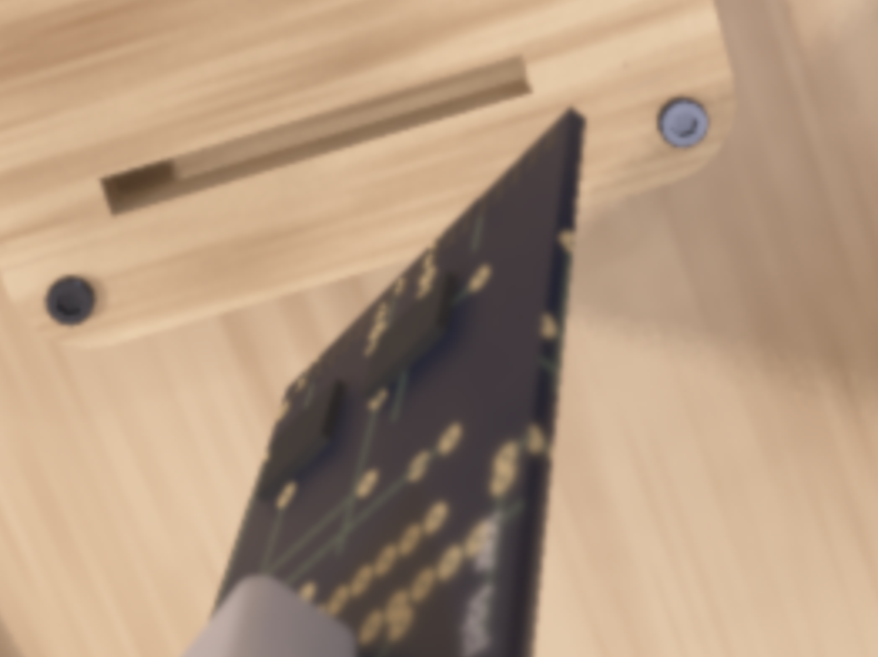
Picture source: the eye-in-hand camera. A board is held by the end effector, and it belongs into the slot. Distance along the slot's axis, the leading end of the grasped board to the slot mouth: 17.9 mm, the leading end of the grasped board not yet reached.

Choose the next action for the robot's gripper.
Tilt the board's tail end 13 degrees right and 15 degrees closer to the camera, pivoting on its tip. Roll it 36 degrees clockwise, as seen from its tail end. Shift the board 8.5 mm left and 6.2 mm closer to the camera. Then guide it straight in.

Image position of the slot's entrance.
(315, 135)

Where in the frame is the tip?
(425, 261)

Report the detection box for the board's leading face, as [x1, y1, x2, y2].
[287, 104, 586, 397]

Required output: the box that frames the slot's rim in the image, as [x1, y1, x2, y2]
[98, 53, 533, 216]

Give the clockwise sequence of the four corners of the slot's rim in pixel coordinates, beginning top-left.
(98, 178), (521, 53), (533, 93), (112, 216)

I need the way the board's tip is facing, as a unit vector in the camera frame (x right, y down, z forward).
[0.19, -0.46, 0.87]

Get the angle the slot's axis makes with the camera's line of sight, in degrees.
16 degrees

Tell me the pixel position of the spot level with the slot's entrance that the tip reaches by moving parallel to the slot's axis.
(412, 192)
